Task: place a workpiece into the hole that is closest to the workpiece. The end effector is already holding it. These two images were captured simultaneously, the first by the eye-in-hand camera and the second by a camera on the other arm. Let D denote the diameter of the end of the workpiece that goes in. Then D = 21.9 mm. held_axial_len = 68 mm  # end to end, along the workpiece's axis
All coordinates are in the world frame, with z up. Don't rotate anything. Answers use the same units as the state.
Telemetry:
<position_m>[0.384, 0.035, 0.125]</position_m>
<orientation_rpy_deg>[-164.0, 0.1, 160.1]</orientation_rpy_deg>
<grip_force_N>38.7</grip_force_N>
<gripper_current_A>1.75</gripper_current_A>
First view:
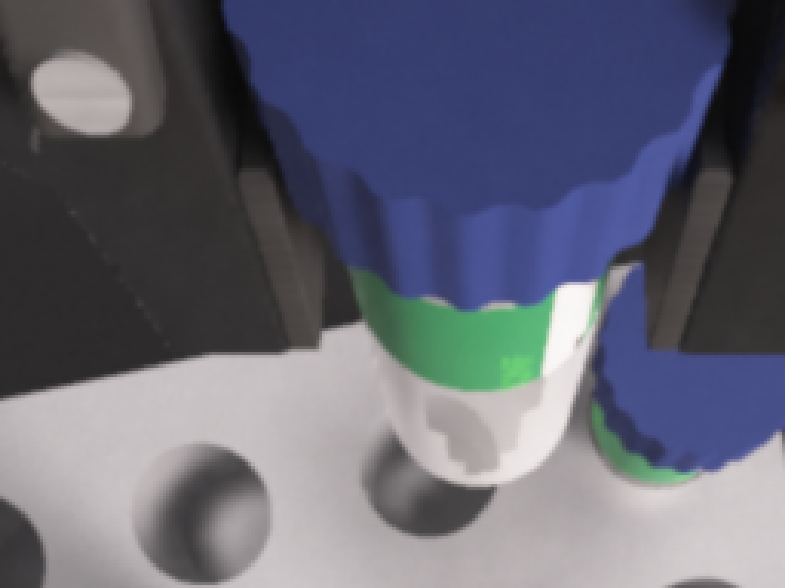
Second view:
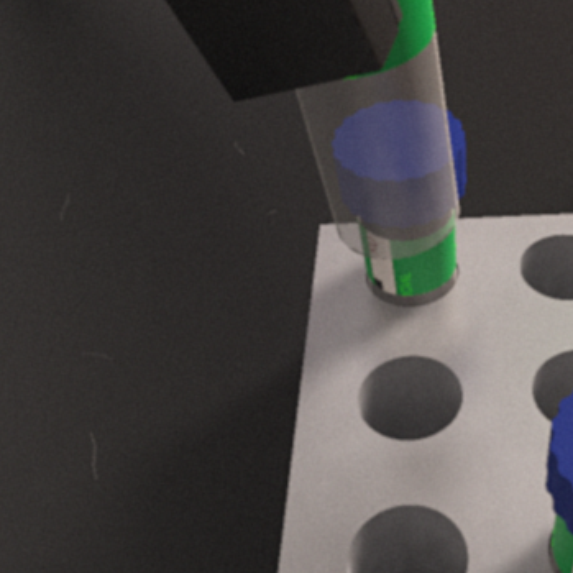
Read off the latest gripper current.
1.75 A
